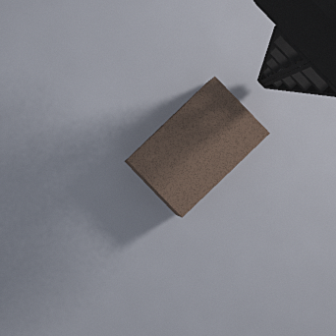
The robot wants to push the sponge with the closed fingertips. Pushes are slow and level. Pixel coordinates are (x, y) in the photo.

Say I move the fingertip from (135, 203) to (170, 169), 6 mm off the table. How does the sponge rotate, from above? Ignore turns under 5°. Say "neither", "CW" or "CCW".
neither
